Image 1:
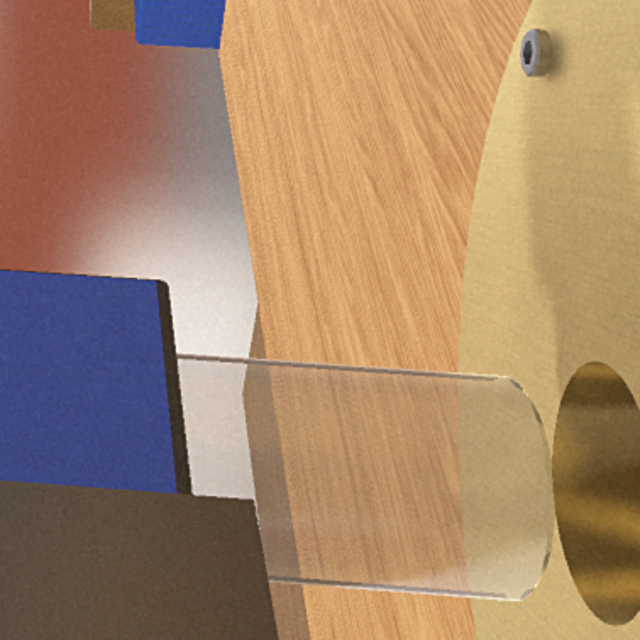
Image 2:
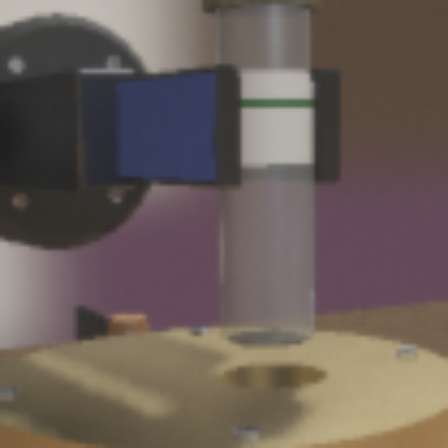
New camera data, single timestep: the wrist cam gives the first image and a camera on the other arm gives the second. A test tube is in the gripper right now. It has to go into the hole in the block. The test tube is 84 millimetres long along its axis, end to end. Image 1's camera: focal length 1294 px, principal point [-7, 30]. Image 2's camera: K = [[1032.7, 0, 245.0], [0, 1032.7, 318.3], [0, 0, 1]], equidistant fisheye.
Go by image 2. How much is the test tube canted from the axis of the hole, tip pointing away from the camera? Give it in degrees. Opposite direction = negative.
0
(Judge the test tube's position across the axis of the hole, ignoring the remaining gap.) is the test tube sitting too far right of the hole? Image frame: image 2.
no
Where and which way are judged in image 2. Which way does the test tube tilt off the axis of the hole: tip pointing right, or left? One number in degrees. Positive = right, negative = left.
0
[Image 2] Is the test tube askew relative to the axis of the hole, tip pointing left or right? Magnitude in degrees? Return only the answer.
0°
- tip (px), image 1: [517, 486]
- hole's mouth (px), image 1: [600, 489]
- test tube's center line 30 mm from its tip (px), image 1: [222, 464]
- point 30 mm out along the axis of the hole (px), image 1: [306, 467]
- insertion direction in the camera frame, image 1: [1.00, 0.06, -0.05]
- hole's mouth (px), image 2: [273, 375]
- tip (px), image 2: [267, 338]
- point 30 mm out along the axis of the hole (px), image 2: [271, 249]
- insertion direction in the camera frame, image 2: [0.02, 0.98, 0.19]
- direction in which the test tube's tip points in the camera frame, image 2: [0.02, 0.98, 0.19]
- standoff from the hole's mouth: 8.8 mm
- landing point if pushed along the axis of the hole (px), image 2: [268, 374]
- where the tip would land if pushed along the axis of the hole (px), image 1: [606, 492]
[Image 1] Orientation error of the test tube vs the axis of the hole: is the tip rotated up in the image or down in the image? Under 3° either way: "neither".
neither
